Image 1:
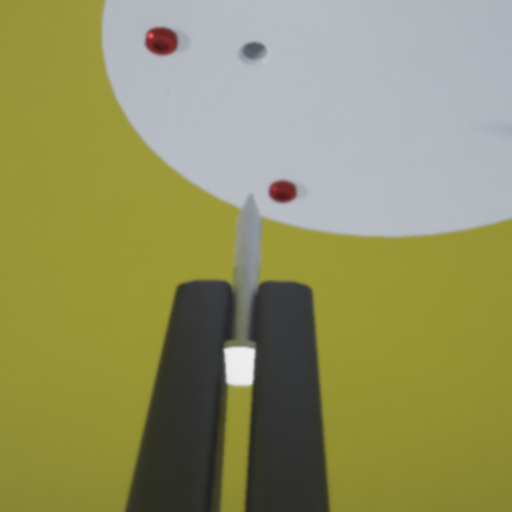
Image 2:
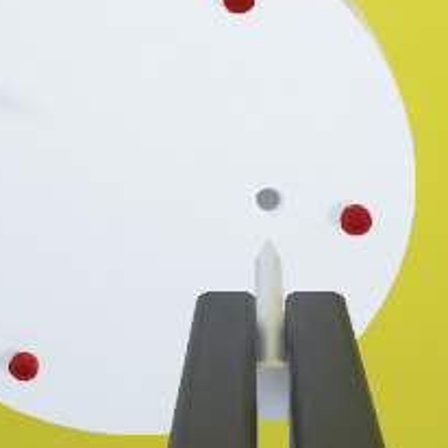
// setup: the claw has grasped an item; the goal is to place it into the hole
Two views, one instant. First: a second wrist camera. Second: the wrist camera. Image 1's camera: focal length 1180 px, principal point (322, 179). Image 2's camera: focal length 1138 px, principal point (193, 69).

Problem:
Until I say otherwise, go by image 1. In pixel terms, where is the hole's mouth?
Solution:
(254, 53)

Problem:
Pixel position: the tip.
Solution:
(251, 194)

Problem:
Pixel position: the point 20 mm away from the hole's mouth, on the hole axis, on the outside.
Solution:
(248, 172)

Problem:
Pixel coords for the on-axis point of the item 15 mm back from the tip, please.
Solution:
(245, 287)

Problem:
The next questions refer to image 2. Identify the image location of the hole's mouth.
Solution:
(267, 201)

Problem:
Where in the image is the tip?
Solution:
(268, 240)

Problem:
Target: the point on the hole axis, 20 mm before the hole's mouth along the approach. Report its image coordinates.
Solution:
(269, 272)

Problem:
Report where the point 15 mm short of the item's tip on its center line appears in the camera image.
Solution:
(270, 320)

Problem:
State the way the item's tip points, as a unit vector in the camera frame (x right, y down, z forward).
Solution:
[0.04, -0.43, 0.90]

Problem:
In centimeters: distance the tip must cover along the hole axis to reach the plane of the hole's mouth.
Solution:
2.0 cm

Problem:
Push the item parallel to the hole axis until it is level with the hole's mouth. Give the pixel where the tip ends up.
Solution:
(266, 172)

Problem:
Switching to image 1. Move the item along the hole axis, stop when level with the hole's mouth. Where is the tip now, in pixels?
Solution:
(256, 76)

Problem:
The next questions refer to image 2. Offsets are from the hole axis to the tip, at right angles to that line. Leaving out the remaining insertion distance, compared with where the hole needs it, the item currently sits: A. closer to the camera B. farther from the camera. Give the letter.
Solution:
A

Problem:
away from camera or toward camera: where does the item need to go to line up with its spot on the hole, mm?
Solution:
away from camera, 4 mm

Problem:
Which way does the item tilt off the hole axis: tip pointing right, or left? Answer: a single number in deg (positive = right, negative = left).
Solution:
0

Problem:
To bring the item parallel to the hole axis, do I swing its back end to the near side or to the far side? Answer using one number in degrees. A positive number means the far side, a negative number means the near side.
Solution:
-7
